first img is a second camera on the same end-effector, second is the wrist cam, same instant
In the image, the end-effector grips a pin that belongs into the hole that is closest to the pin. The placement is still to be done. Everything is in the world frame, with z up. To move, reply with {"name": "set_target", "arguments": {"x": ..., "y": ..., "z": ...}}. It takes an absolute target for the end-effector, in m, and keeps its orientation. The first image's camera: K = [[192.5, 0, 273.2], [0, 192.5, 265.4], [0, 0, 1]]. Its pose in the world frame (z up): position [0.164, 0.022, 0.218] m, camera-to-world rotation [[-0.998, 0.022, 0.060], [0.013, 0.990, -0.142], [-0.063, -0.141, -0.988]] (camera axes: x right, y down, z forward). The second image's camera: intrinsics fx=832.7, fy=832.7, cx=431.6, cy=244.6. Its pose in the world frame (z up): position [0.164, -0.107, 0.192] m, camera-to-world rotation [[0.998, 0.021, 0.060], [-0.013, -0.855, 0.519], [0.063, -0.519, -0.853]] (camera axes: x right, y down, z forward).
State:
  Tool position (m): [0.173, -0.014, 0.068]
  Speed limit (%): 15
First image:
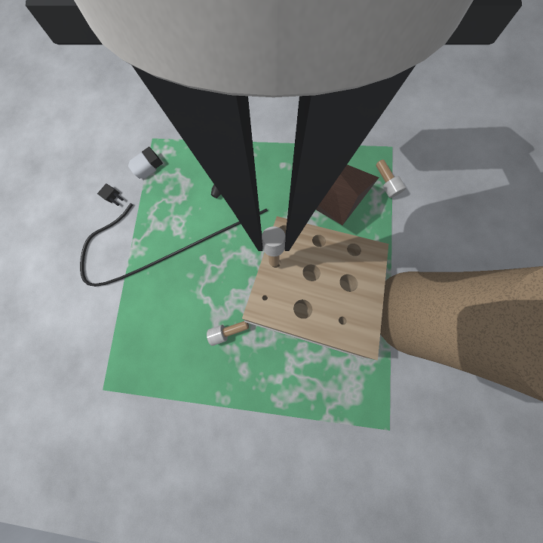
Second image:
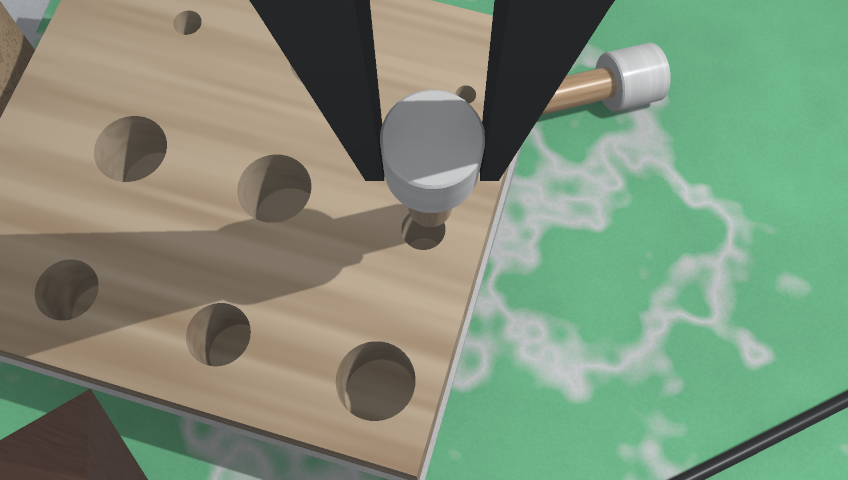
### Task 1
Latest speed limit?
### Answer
15%
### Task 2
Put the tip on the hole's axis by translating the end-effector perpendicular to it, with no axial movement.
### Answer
{"name": "set_target", "arguments": {"x": 0.171, "y": -0.016, "z": 0.067}}
